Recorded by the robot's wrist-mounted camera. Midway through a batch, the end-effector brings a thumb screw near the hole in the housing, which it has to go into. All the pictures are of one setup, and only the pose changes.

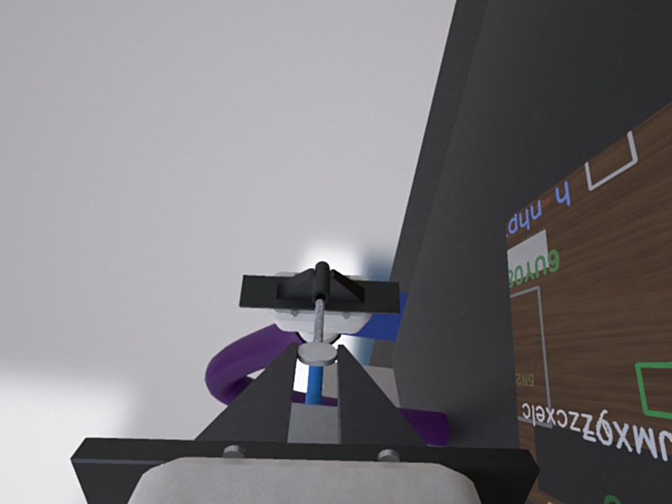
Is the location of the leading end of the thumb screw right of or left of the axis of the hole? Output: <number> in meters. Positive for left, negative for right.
0.0002

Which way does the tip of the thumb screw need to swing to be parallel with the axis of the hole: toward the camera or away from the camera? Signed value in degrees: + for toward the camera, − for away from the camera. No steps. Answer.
1

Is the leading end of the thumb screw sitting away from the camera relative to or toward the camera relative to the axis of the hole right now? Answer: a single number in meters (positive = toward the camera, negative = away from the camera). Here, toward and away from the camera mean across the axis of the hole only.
-0.0012

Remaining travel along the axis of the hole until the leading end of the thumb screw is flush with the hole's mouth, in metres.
0.0027 m

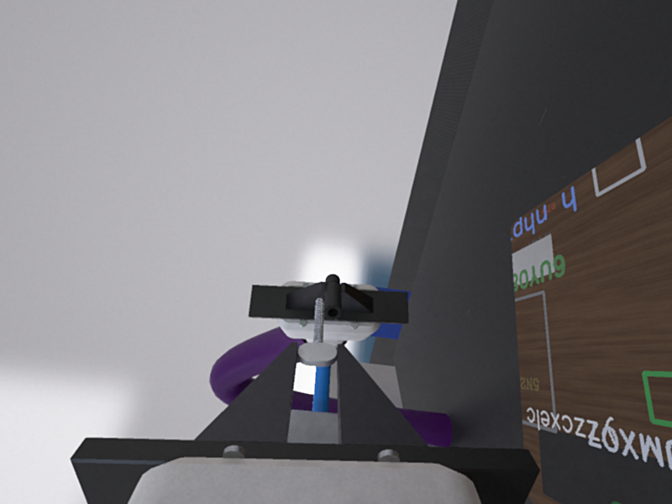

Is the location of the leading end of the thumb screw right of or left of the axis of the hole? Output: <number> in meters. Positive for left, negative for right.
0.0063

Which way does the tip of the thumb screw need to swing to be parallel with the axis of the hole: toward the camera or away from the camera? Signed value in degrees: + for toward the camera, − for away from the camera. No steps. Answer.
0

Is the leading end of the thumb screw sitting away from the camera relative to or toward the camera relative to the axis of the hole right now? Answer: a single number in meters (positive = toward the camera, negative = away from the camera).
0.0065

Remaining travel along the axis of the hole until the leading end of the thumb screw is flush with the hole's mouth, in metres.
0.0002 m

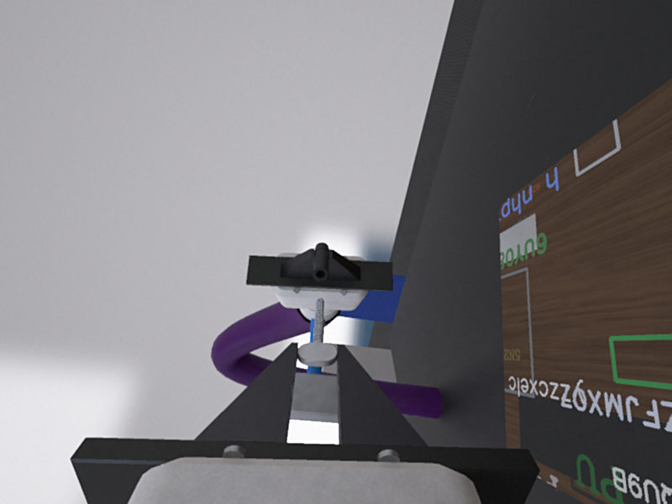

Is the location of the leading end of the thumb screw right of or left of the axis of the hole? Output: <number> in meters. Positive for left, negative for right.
-0.0003

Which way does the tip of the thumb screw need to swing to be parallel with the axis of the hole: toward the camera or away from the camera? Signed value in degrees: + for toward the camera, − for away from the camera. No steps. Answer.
2

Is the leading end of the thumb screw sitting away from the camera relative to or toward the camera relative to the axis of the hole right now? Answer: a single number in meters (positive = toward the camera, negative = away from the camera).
-0.0001

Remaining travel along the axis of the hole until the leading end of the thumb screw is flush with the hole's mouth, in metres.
0.0249 m

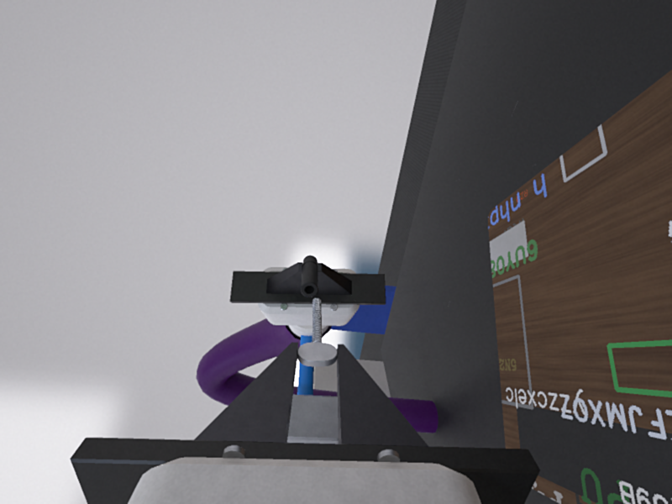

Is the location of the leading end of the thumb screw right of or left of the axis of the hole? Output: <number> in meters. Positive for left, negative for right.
-0.0036

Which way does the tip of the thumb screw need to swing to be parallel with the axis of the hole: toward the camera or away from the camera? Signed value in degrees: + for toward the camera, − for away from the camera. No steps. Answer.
0

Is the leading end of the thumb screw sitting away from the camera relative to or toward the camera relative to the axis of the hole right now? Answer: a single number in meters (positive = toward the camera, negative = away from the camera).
0.0003

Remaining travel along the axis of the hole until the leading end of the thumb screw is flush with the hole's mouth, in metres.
0.0109 m

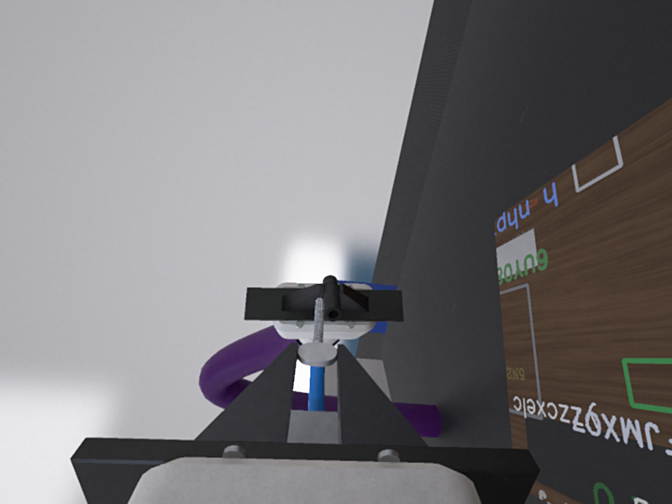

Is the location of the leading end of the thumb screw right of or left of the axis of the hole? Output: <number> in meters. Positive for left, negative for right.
0.0059

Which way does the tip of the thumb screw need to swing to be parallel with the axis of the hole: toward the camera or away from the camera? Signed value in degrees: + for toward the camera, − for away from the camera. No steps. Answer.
1

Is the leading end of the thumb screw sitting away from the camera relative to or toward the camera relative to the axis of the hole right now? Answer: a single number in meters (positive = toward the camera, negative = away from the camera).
0.0085

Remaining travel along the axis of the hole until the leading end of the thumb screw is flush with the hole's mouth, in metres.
0.0002 m

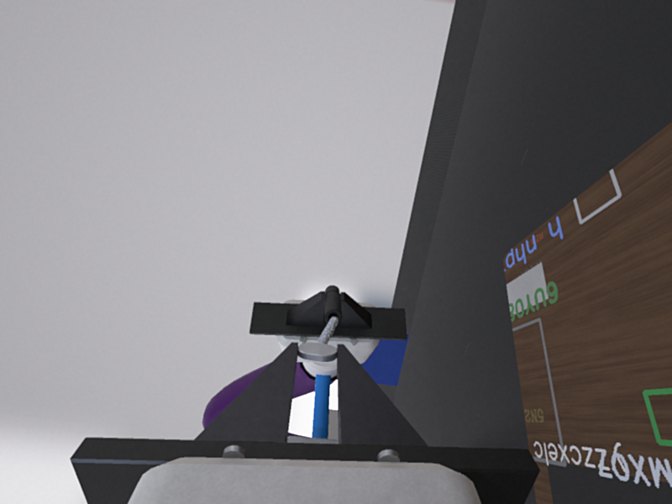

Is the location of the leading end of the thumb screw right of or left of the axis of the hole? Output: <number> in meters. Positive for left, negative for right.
-0.0004

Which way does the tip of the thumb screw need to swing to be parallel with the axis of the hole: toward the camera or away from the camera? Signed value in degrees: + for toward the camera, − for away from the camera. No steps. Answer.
10

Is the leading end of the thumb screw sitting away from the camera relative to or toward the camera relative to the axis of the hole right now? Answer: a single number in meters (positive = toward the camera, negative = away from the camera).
0.0018

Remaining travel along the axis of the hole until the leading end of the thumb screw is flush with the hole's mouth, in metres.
0.0070 m

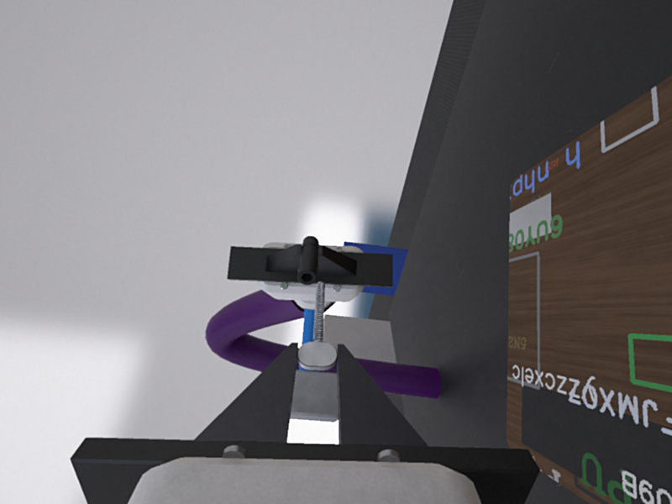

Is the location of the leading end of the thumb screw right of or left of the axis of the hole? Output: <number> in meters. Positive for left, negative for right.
-0.0064

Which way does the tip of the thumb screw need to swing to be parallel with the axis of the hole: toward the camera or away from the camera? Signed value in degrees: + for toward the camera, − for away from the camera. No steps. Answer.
-10

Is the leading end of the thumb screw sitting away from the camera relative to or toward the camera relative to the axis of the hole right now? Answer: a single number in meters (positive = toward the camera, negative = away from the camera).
-0.0017

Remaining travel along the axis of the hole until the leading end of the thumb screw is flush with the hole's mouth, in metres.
0.0020 m

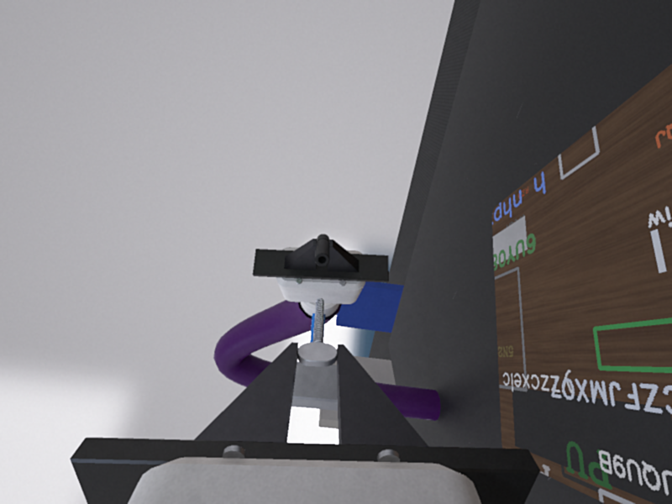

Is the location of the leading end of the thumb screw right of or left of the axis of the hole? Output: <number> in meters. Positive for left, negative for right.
0.0000

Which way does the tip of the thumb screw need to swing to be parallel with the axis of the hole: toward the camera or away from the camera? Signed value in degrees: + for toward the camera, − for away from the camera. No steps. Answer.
0

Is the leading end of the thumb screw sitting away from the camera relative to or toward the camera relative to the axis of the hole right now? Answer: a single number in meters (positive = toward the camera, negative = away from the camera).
0.0000

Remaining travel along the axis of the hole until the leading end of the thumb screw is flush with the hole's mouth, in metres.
0.0453 m
